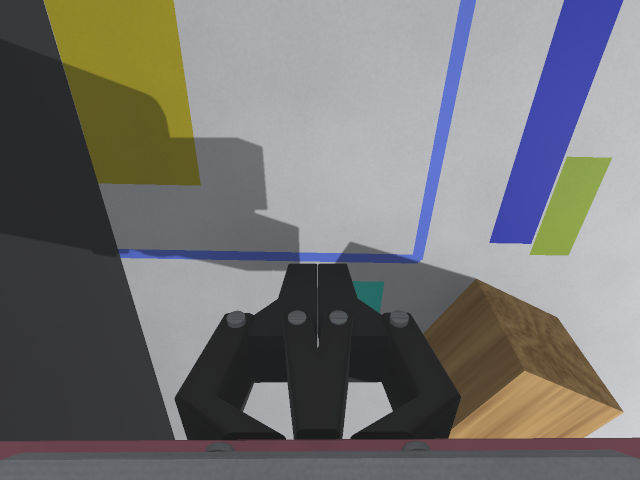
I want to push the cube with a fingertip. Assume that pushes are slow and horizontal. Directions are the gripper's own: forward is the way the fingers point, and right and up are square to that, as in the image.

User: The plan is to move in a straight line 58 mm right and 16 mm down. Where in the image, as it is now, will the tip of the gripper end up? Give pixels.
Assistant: (488, 321)

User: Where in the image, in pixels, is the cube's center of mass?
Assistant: (501, 374)

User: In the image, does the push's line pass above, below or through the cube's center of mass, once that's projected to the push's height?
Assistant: Above it

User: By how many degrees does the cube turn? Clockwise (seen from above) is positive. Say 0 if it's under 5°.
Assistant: 49

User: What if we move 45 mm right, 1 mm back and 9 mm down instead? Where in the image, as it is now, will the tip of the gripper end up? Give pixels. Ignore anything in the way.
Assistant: (454, 307)
